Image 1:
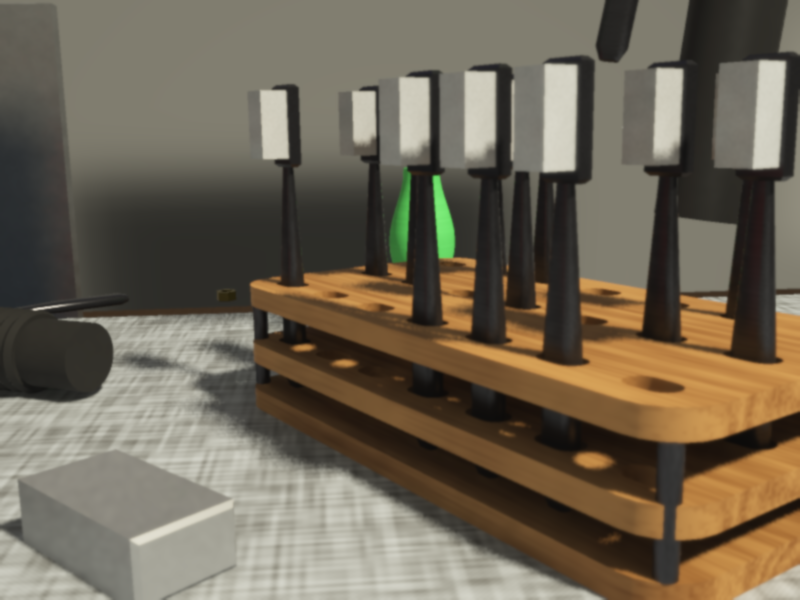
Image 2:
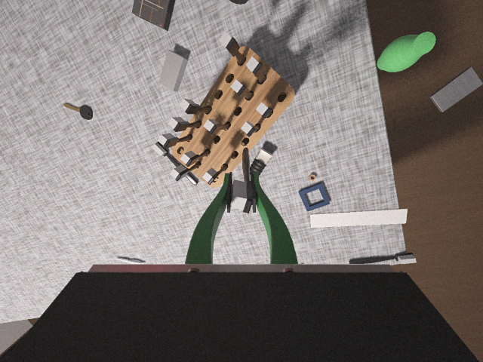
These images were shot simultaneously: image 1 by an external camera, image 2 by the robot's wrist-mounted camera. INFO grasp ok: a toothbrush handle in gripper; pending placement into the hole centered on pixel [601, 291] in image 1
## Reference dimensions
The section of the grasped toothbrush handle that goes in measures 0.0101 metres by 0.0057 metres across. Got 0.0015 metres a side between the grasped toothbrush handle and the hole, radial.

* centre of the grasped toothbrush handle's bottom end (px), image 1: [608, 60]
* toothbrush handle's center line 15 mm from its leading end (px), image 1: [619, 11]
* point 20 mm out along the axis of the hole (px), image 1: [603, 226]
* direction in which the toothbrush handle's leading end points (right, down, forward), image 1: [-0.20, 0.98, 0.08]
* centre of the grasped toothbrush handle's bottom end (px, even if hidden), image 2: [245, 150]
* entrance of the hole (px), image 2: [245, 141]
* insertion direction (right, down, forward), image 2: [0.17, -0.32, 0.93]
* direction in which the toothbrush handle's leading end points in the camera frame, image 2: [0.00, -0.49, 0.87]
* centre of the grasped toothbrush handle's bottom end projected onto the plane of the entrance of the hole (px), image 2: [252, 141]
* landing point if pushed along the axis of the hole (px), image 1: [602, 285]

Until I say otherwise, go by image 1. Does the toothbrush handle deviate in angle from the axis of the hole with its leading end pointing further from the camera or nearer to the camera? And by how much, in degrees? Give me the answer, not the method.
nearer, 9 degrees

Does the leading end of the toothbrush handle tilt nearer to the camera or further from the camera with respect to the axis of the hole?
nearer

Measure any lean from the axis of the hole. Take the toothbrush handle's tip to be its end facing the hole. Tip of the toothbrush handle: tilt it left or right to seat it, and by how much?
Right by 11°

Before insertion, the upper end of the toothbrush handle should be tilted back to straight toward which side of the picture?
Left

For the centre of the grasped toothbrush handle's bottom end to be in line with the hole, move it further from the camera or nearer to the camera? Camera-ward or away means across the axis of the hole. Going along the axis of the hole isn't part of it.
nearer

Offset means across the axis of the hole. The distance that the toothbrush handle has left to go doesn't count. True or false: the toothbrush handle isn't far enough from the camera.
False

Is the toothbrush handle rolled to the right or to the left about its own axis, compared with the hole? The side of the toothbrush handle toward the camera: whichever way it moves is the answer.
right

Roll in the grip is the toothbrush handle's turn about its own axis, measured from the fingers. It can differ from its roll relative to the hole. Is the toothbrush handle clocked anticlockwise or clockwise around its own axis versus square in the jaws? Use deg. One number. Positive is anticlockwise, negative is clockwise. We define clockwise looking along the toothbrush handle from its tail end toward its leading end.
-15

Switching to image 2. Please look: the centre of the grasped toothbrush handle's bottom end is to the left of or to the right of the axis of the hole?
right

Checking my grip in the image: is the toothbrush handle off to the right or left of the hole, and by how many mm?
Right, 10.6 mm
